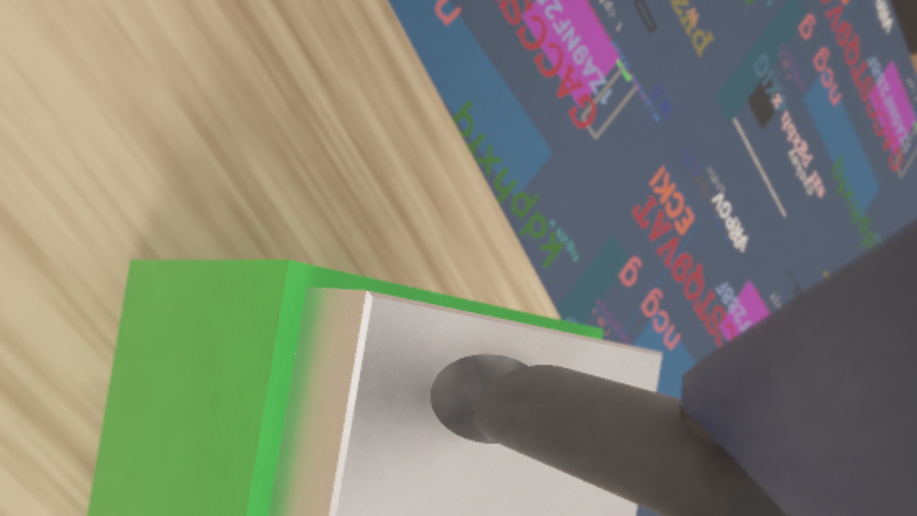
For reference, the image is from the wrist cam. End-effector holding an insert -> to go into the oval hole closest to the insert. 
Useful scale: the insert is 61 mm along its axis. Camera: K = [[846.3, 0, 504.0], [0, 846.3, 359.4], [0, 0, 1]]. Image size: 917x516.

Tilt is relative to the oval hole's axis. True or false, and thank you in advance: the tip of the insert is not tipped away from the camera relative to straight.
False
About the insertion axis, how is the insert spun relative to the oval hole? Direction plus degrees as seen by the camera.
CCW 12°
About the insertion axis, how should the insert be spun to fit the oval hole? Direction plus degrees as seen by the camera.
CW 12°
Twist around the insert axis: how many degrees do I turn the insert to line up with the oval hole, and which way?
12°, clockwise
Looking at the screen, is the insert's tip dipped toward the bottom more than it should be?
No
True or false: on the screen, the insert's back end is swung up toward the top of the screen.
False
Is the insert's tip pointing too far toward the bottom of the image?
No
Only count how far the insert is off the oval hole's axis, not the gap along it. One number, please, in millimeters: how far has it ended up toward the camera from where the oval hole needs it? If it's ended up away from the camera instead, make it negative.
-5.2 mm
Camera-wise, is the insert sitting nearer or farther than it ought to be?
farther
